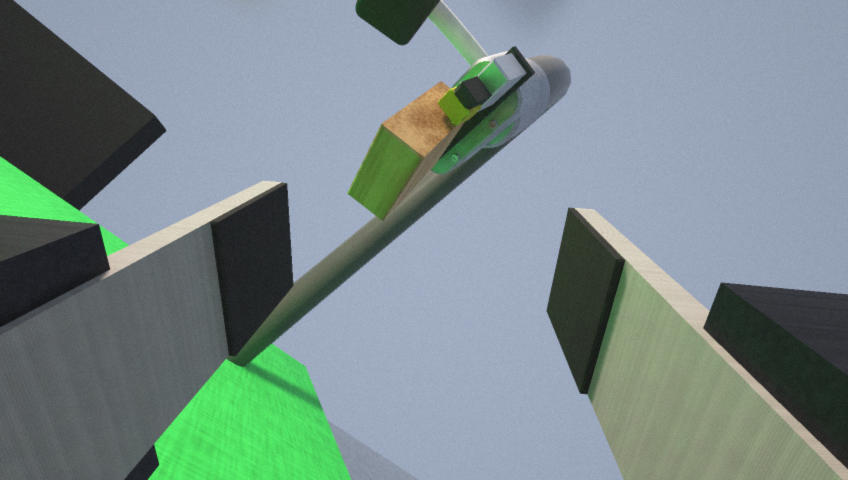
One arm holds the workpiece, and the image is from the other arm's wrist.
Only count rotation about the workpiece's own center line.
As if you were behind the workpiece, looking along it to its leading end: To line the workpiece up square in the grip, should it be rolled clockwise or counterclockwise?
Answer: Counterclockwise
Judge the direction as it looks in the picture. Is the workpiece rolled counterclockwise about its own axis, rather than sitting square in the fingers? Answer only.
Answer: Yes
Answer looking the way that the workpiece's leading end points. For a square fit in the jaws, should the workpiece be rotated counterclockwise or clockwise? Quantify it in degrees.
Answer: 11.1° counterclockwise
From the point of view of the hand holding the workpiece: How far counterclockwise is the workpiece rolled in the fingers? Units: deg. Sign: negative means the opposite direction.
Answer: -11.1
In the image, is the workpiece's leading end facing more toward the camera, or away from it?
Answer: Toward
